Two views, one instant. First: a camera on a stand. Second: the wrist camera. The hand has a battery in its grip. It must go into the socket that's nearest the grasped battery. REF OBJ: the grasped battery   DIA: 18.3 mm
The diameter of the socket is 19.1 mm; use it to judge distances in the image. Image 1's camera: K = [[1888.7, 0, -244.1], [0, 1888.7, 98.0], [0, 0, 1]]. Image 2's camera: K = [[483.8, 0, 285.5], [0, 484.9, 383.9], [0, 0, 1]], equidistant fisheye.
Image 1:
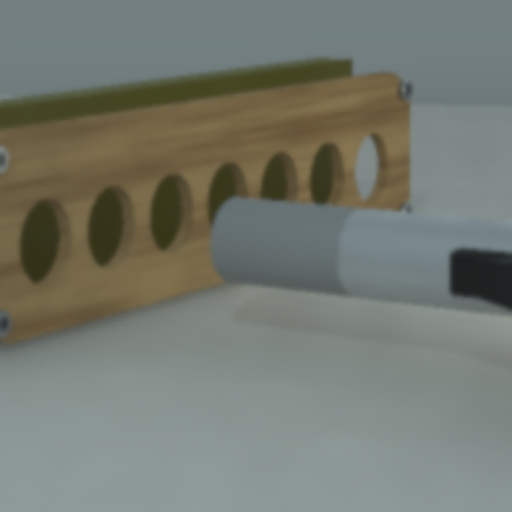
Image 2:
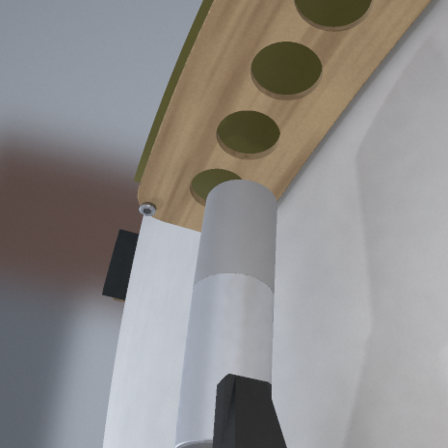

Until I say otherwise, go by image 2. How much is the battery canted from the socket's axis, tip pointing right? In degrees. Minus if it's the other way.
0
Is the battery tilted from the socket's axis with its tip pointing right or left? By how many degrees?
0°
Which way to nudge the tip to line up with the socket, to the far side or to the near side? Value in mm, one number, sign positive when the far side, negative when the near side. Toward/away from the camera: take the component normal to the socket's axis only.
0.3
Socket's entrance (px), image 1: (111, 227)
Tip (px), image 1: (231, 239)
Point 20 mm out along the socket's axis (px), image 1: (189, 235)
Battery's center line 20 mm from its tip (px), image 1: (317, 248)
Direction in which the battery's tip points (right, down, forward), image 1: [-0.71, -0.04, 0.70]
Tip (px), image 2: (241, 204)
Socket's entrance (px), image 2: (248, 136)
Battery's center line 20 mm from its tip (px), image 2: (235, 265)
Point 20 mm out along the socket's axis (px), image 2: (243, 179)
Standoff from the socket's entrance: 30.2 mm
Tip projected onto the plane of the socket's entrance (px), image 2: (249, 135)
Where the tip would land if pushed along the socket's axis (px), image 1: (112, 227)
